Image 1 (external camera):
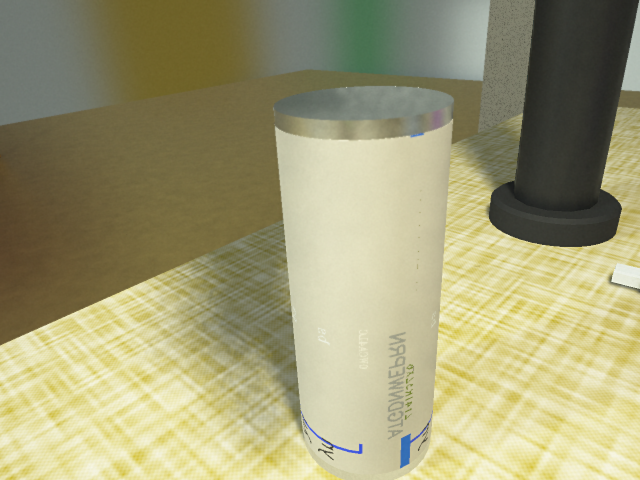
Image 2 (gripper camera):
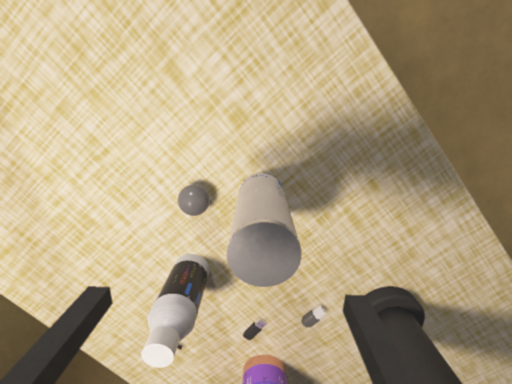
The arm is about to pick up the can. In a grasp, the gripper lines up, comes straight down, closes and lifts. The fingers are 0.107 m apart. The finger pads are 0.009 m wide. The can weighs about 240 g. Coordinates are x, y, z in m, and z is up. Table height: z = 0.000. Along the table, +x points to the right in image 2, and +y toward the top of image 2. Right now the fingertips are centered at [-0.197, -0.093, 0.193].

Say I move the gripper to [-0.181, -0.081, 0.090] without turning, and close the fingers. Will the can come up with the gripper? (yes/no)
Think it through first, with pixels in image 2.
Open fingertips: [195, 194] and [323, 198]
Their height above the table: 0.090 m
Way in: clear.
The fingers overlap it by 0.044 m from their tips.
They meet a corner or a slope.
That's too steep for friction to hold.
Answer: no
